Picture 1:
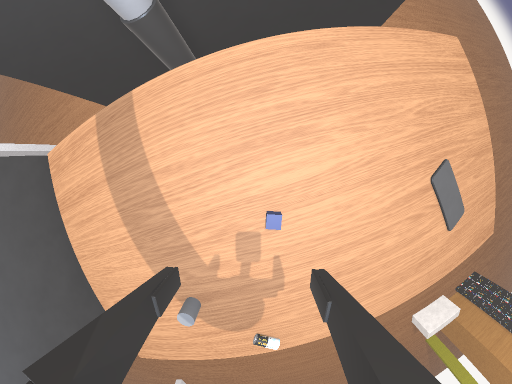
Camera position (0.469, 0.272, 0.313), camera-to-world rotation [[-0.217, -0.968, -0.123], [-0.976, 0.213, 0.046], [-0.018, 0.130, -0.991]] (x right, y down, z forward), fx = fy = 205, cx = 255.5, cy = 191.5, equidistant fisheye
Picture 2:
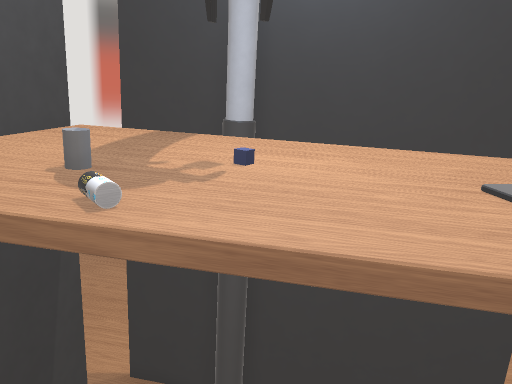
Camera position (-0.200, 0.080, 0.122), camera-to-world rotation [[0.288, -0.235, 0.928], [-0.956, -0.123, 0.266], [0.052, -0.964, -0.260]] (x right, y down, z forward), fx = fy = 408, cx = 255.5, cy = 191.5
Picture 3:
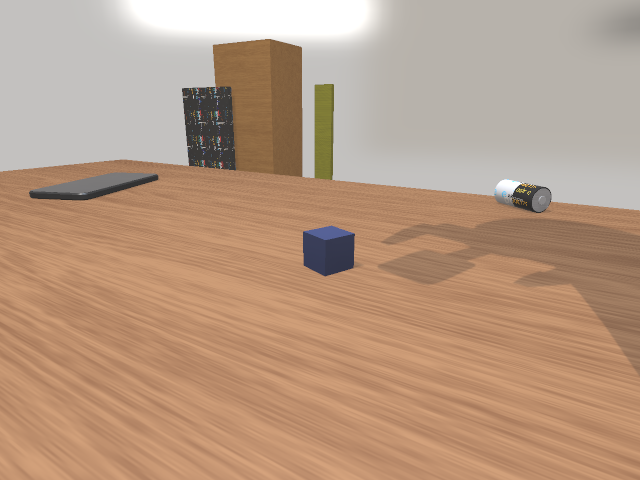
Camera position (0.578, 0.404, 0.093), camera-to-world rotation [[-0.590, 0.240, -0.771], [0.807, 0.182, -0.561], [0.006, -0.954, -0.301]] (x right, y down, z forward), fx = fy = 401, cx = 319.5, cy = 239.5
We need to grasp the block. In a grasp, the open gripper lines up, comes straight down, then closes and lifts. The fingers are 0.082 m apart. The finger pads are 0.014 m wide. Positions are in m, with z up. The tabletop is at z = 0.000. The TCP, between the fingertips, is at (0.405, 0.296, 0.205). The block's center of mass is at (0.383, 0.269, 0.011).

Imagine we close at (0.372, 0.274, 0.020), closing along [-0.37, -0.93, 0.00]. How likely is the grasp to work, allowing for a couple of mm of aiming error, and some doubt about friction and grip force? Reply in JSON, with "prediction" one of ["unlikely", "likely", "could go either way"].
{"prediction": "could go either way"}
